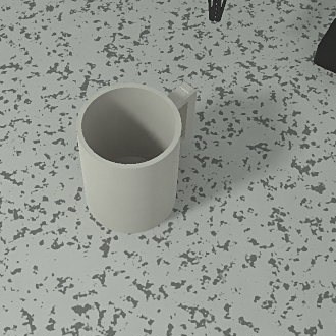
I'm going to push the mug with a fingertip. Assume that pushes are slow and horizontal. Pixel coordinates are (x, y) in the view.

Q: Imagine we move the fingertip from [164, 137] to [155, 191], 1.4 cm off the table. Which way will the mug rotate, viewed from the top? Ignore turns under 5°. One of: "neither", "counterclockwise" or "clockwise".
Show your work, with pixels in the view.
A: In the view, it goes mostly down.
The center of mass is at [136, 160]. Projected to the push's height, it's at [136, 178].
The push's line passes right of the center of mass.
Pushing down, right of the center of mass, turns it clockwise.
Answer: clockwise
